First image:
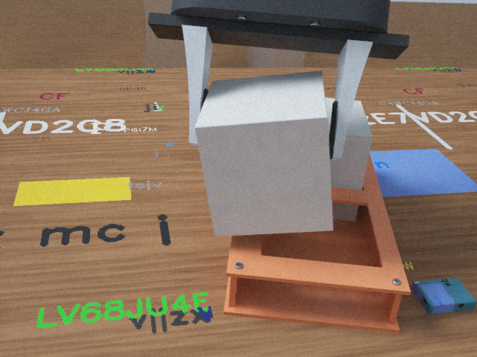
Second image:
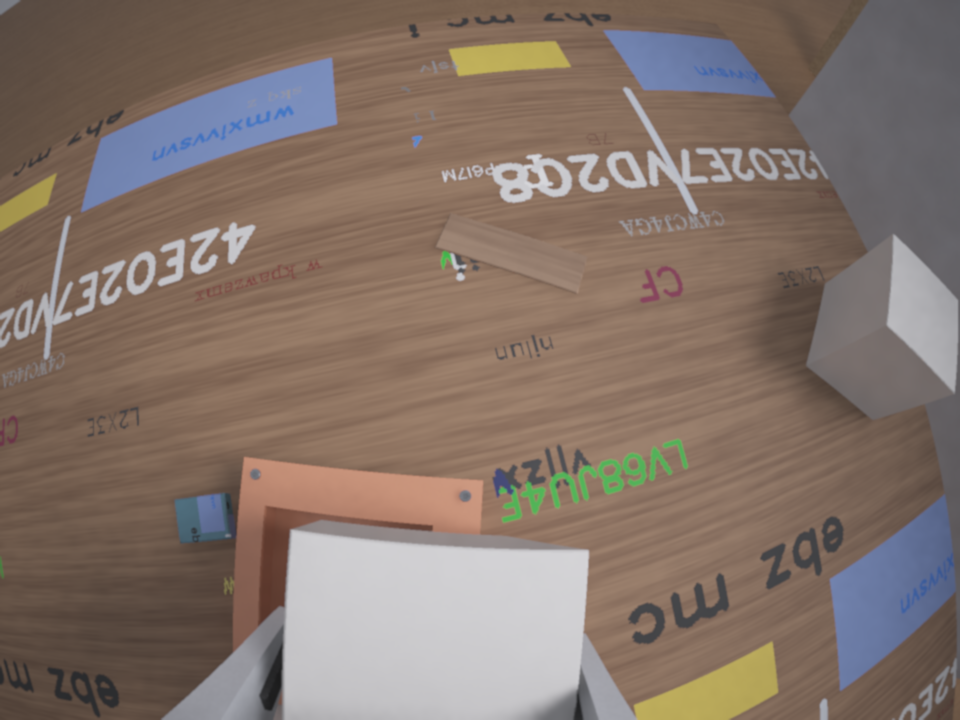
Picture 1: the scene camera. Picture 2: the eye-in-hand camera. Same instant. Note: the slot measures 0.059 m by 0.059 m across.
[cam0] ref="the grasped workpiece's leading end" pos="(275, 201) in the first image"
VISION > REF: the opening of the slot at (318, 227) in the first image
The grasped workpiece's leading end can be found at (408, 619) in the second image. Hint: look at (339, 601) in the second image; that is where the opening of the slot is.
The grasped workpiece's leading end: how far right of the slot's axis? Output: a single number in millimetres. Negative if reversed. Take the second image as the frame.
24.5

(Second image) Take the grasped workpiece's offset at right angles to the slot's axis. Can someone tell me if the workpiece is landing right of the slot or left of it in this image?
It's landing right of it.

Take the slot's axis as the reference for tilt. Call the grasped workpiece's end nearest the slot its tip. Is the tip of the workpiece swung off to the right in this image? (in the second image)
No.

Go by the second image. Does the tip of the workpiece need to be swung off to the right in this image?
Yes.

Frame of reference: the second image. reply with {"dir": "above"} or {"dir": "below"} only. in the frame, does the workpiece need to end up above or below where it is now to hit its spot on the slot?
{"dir": "above"}

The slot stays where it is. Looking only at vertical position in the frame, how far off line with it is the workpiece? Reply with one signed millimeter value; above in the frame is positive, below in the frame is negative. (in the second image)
-1.5 mm

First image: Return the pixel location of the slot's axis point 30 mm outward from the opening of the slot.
(327, 178)

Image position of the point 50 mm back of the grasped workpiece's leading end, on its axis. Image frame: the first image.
(265, 113)

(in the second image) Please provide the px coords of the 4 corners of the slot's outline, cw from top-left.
(264, 505), (433, 525), (423, 691), (257, 664)

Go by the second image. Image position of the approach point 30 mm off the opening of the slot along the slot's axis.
(313, 622)

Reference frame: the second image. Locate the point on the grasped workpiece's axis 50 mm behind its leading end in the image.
(430, 675)

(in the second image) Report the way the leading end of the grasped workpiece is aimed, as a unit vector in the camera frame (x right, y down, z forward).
[-0.22, 0.29, 0.93]

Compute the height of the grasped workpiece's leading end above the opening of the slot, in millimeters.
13.0 mm

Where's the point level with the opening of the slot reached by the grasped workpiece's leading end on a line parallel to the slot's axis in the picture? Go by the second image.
(412, 610)

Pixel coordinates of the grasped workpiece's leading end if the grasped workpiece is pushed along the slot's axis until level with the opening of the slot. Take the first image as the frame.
(272, 222)
